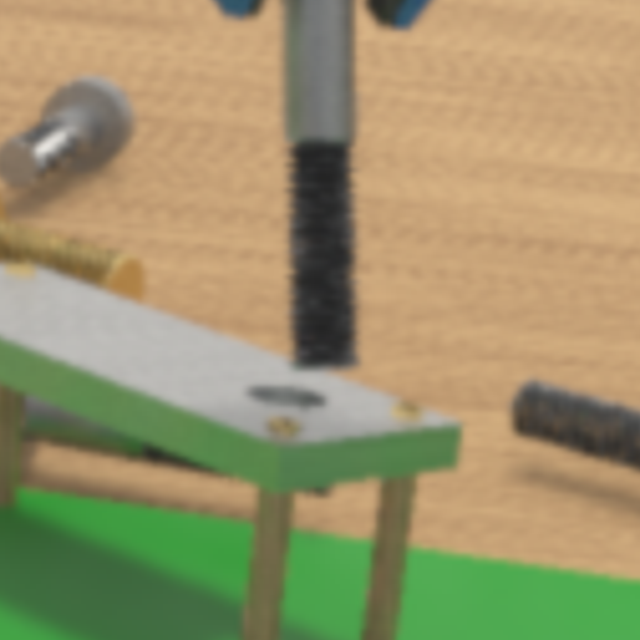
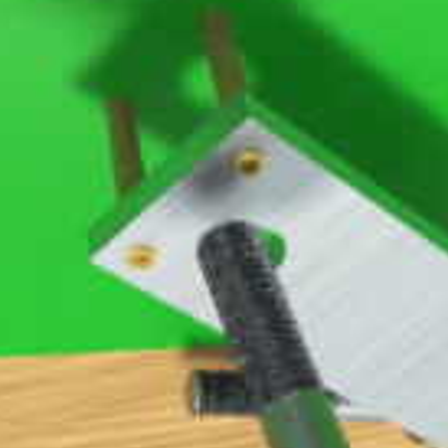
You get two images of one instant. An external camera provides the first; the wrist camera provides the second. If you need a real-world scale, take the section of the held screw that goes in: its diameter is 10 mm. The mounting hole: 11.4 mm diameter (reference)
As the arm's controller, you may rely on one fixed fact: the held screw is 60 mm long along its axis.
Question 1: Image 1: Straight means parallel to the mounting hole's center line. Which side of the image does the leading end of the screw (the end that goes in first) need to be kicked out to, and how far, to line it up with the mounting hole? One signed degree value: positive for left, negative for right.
8°
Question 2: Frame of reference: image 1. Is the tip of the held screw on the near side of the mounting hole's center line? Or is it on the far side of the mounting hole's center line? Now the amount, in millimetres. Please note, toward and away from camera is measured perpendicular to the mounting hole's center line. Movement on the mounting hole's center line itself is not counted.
Near side, 10 mm
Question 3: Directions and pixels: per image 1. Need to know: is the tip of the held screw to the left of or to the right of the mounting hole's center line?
Right
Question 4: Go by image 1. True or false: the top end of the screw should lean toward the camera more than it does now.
True
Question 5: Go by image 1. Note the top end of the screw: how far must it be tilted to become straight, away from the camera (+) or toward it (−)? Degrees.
-6°
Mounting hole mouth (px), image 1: [287, 396]
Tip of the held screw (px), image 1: [324, 367]
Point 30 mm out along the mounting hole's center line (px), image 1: [312, 174]
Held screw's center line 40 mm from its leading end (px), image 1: [318, 55]
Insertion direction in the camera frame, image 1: [-0.11, 0.90, 0.42]
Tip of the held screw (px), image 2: [227, 241]
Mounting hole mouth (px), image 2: [250, 254]
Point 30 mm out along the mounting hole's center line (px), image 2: [288, 408]
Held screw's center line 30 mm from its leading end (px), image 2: [295, 413]
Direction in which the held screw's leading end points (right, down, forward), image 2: [-0.36, -0.71, 0.61]
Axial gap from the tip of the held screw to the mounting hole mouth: 7 mm
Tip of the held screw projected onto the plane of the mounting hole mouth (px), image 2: [219, 208]
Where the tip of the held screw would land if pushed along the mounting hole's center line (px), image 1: [318, 418]
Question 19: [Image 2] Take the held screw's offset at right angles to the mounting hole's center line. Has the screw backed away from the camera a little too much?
No
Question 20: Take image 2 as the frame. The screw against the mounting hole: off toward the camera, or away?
toward the camera
